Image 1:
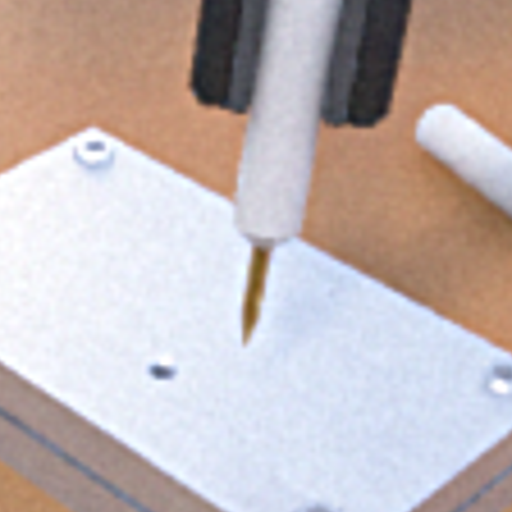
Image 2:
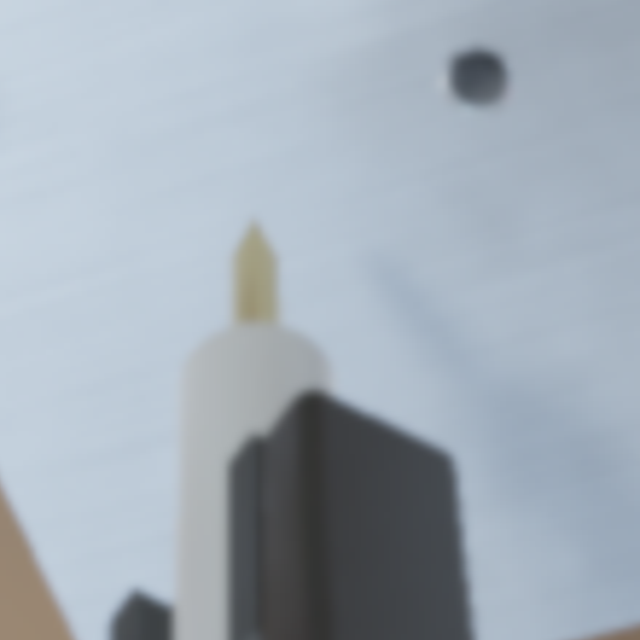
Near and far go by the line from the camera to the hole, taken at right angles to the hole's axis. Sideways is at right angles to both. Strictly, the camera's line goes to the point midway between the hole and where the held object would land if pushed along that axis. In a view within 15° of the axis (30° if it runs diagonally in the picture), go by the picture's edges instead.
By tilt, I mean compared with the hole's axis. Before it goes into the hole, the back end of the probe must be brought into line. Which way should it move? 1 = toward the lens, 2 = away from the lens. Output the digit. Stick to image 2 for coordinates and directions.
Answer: 1

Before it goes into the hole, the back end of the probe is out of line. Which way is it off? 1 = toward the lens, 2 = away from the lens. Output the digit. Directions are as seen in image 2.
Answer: 2

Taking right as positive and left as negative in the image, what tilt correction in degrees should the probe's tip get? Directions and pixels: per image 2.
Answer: 14.2°

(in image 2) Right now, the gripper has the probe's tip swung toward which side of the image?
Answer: Left

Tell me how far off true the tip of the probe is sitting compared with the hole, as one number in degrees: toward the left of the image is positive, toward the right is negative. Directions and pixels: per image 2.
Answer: 14.2°

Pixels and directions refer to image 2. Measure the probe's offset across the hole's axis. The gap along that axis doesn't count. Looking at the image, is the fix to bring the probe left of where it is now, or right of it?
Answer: The fix is to bring it right.

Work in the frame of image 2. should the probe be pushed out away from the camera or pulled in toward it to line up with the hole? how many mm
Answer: pulled in toward the camera, 8.2 mm
